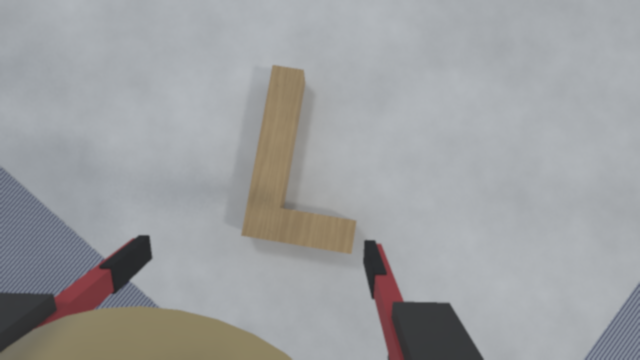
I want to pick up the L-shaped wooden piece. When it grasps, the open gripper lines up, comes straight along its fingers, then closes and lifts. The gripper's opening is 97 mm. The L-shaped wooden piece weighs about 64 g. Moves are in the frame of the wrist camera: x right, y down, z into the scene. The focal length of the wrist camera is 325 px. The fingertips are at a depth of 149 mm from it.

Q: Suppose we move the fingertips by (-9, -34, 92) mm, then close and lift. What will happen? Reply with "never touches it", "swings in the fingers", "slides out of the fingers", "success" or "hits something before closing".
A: success

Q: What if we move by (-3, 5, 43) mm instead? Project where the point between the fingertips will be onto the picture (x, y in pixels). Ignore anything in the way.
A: (267, 242)

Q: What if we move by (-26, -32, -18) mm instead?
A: (184, 178)

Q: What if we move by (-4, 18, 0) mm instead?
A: (248, 288)

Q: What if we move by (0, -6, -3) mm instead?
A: (256, 236)

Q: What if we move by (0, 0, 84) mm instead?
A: (280, 224)

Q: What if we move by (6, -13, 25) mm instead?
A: (278, 215)

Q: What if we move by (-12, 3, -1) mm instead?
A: (230, 256)

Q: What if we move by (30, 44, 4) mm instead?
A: (322, 341)
